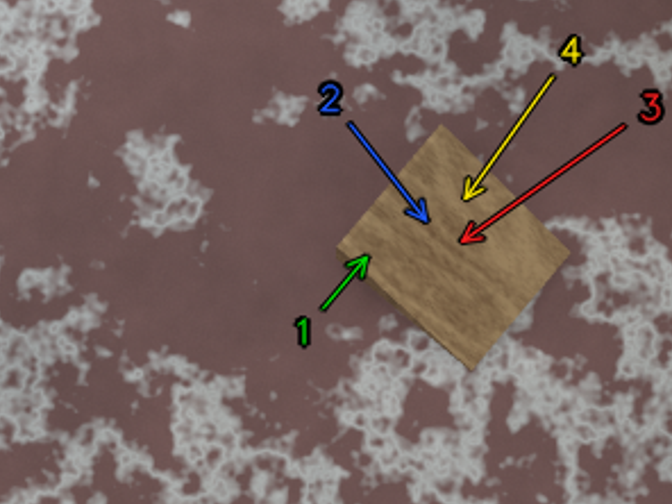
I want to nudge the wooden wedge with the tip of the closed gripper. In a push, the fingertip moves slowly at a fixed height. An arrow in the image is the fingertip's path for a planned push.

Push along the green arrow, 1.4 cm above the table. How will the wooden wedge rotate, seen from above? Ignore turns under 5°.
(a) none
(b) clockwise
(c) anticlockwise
b
